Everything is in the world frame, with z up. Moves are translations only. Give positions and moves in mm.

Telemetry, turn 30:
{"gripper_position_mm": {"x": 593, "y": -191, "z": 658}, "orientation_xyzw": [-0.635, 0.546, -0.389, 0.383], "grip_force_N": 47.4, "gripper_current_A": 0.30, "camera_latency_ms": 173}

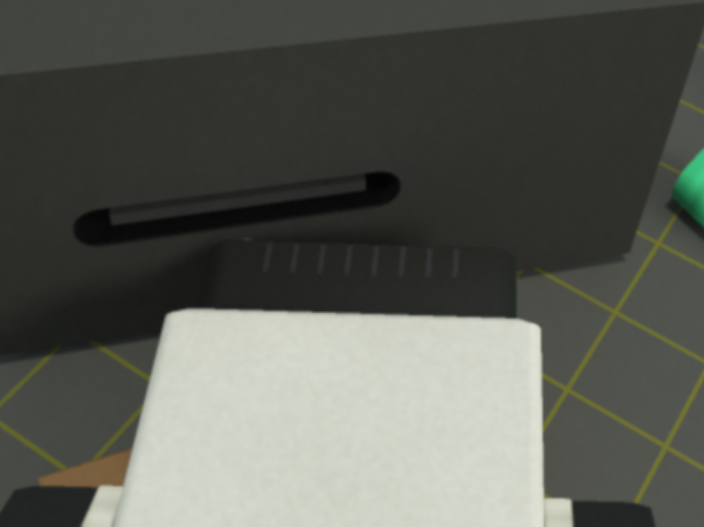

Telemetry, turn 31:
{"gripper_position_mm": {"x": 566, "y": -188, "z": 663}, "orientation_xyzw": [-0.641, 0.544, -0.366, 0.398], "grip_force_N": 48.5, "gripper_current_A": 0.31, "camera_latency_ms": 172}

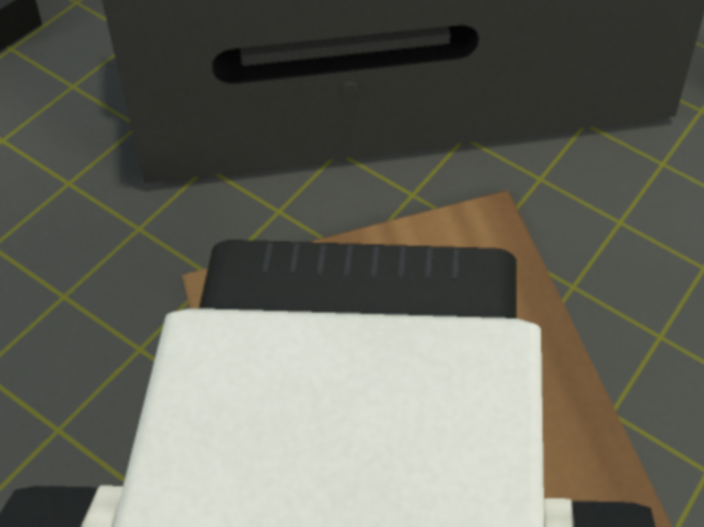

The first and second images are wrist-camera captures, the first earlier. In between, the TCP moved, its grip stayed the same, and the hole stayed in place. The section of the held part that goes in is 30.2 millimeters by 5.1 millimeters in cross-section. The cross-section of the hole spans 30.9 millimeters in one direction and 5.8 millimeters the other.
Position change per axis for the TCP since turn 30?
{"x": -27, "y": 3, "z": 5}
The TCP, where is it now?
{"x": 566, "y": -188, "z": 663}
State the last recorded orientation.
[-0.641, 0.544, -0.366, 0.398]
